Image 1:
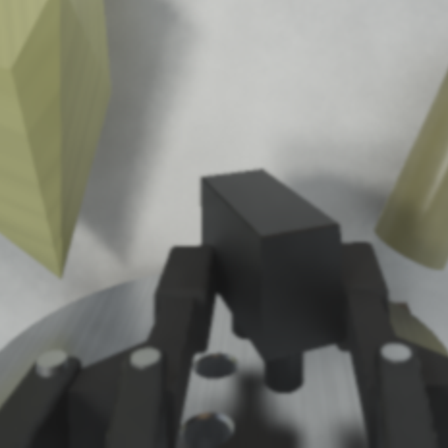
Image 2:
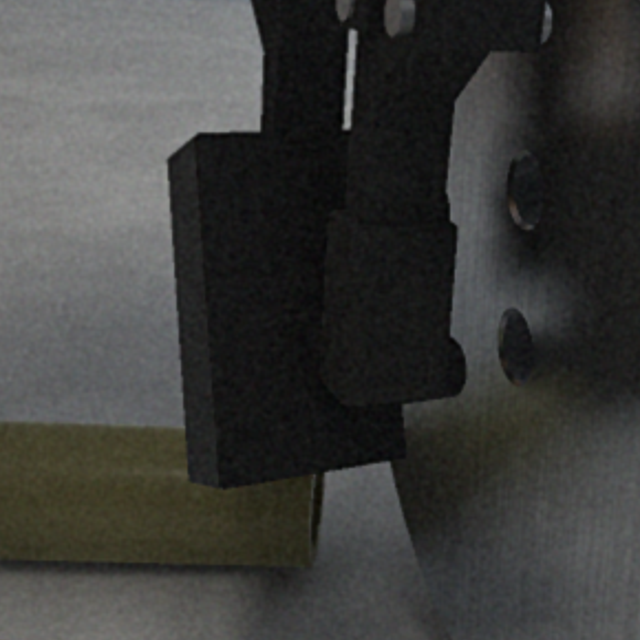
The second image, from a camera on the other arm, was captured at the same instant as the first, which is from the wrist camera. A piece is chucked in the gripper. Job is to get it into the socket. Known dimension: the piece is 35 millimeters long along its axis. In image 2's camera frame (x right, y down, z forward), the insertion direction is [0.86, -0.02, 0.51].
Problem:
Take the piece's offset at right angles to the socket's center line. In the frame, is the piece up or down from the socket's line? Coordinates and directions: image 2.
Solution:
It's down from the line in the frame.
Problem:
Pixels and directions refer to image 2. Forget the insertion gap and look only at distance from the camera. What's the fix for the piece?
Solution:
Move it toward the camera.
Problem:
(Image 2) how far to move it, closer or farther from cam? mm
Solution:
closer, 12.7 mm
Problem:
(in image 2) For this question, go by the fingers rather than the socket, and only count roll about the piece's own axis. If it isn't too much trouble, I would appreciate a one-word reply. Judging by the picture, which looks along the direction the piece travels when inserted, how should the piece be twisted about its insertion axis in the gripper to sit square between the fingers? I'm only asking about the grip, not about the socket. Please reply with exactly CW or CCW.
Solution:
CW
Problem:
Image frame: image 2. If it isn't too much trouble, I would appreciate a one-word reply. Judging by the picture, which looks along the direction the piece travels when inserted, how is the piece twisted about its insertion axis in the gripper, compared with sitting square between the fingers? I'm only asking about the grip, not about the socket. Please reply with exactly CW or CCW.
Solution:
CCW
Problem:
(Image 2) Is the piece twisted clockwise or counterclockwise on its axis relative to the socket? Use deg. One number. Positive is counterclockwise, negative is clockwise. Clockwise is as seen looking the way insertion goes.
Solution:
21
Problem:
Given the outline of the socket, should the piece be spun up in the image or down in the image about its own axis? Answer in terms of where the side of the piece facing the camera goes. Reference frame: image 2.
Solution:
Down
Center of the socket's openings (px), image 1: [211, 395]
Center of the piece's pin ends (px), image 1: [265, 356]
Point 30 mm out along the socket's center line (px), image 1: [209, 255]
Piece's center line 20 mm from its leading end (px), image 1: [263, 266]
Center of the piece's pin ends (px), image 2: [447, 287]
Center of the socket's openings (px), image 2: [519, 269]
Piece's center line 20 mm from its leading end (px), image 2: [310, 300]
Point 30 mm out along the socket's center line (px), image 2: [302, 289]
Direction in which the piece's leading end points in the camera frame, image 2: [0.86, -0.02, 0.51]
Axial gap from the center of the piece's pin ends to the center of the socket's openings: 5.1 mm
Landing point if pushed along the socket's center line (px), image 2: [480, 284]
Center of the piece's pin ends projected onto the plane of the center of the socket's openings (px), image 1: [265, 378]
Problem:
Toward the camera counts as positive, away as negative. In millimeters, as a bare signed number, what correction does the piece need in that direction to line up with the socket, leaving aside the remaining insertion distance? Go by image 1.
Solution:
4.8
